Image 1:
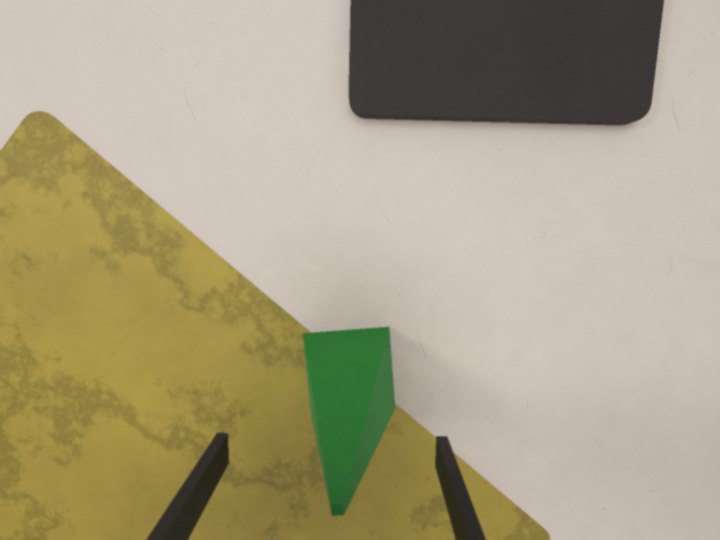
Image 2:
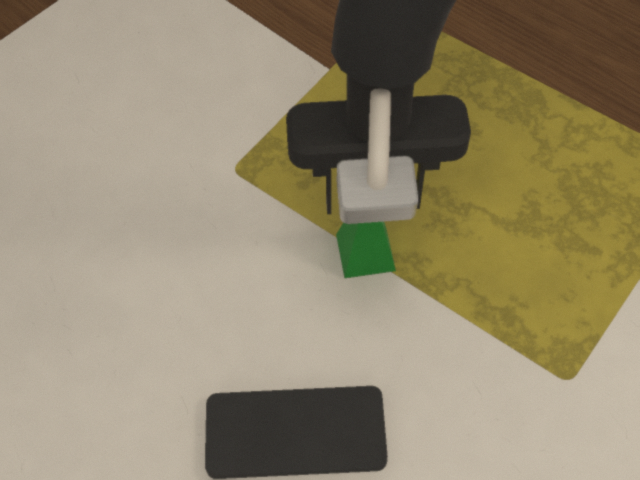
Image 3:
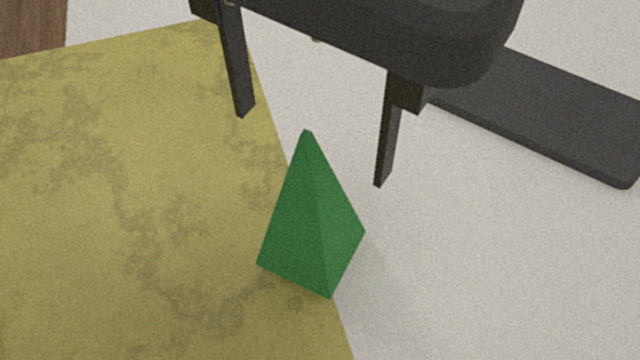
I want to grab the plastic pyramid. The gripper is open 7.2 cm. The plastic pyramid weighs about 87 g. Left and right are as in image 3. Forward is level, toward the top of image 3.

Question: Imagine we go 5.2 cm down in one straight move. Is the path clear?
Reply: Yes.
